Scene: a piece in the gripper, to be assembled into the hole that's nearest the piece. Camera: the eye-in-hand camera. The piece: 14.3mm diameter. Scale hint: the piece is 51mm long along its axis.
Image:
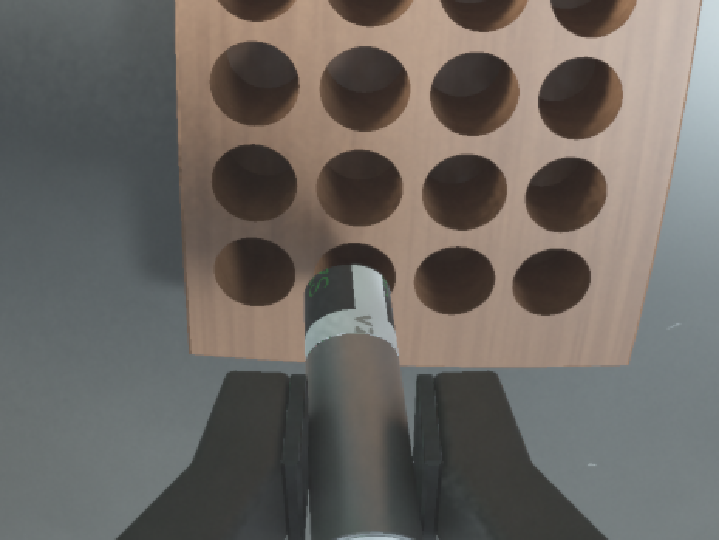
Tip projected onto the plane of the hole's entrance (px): [347, 256]
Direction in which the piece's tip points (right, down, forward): [-0.07, -0.48, 0.88]
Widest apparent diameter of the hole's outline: 82 px
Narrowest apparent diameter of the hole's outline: 68 px
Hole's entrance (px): [354, 278]
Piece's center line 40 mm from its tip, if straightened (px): [342, 464]
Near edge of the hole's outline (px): [355, 242]
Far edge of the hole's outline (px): [354, 311]
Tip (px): [346, 294]
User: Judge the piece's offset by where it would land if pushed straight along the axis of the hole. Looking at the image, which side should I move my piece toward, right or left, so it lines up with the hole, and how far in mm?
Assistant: Right, 1.3 mm
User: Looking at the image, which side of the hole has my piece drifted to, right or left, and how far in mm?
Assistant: Left, 1.3 mm
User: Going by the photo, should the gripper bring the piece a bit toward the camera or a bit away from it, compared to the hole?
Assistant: A bit away from the camera, 4.6 mm.
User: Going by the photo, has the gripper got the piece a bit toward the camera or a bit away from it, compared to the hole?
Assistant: A bit toward the camera, 4.6 mm.
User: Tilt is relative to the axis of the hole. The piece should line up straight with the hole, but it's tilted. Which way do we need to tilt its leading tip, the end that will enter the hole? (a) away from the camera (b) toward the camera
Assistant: a
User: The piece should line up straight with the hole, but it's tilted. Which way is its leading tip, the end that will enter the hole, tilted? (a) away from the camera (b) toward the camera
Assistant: b
